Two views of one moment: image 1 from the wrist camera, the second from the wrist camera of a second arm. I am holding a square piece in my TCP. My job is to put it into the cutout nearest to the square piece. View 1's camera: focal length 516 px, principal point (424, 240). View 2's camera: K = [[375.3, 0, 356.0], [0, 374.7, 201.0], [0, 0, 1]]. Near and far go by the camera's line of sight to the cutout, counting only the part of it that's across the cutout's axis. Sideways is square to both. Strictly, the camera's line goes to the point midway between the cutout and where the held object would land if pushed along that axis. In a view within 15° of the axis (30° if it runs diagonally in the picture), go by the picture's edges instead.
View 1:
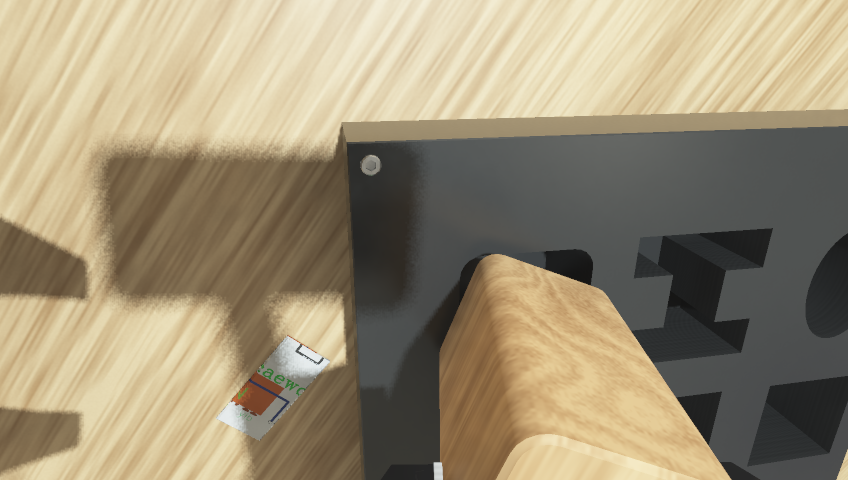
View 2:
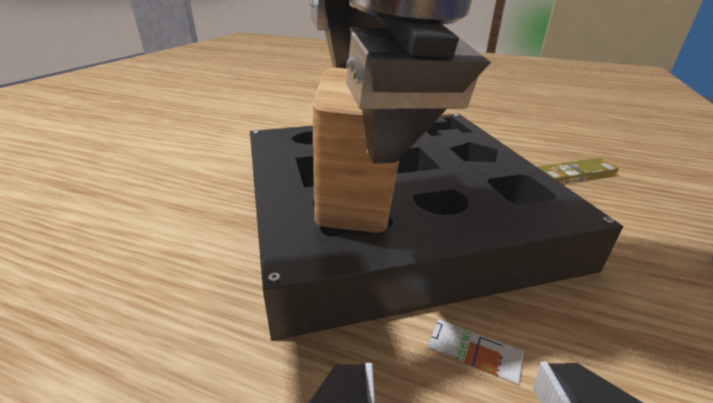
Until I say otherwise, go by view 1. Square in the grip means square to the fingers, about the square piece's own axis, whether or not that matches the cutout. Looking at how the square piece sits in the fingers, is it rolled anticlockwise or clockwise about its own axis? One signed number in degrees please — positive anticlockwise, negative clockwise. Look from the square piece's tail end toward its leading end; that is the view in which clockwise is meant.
-20
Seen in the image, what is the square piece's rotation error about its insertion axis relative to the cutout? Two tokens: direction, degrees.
clockwise 20
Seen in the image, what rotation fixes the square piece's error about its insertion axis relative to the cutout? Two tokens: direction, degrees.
anticlockwise 20
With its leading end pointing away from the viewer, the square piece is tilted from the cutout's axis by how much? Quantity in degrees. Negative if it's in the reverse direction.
7
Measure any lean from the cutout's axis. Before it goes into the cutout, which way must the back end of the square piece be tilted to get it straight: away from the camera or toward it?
The back end must be tilted 7° away from the camera.
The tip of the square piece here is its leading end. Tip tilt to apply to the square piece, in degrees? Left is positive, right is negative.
+10°
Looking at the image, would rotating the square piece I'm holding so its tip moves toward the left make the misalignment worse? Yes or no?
No
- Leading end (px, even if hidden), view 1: (521, 328)
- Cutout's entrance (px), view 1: (524, 315)
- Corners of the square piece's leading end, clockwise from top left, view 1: (486, 251), (609, 294), (552, 397), (438, 360)
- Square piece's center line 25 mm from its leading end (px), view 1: (538, 384)
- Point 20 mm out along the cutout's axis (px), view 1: (553, 353)
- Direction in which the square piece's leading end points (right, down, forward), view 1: [0.02, -0.35, 0.93]
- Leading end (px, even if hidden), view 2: (353, 205)
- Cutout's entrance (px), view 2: (351, 211)
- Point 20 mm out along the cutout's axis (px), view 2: (351, 180)
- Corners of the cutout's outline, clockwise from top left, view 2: (310, 198), (374, 190), (396, 227), (323, 238)
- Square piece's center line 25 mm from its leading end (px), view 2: (356, 169)
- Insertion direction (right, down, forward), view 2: [-0.02, 0.84, 0.54]
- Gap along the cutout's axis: 6.7 mm
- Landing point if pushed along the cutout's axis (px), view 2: (353, 215)
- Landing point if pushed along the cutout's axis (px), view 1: (513, 316)
